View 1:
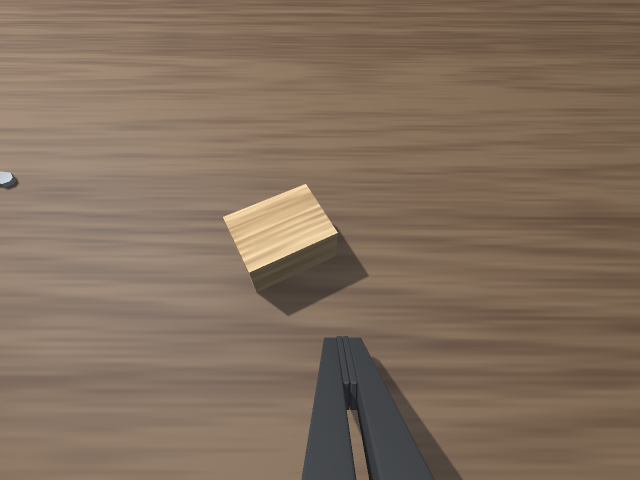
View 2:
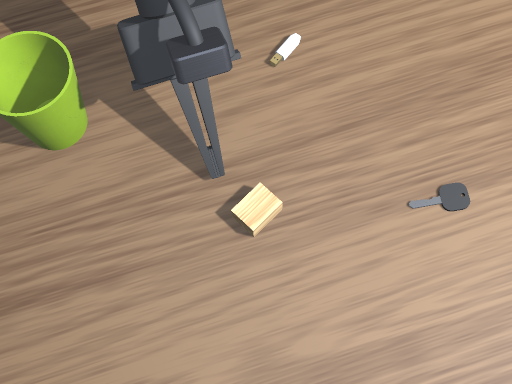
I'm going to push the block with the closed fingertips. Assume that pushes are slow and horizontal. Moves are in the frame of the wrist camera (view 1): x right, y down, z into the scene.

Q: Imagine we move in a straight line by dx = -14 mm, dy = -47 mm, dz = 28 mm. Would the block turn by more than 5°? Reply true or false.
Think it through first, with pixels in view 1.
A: The push goes from [342, 346] to [309, 228].
In view 1, it goes mostly up.
The center of mass is at [281, 237]. Projected to the push's height, it's at [282, 241].
The push's line passes right of the center of mass.
Pushing up, right of the center of mass, turns it counterclockwise.
Answer: true

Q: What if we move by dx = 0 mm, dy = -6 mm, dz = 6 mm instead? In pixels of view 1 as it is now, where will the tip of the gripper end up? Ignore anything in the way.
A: [342, 328]

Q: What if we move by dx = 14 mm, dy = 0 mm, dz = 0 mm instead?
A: [377, 346]
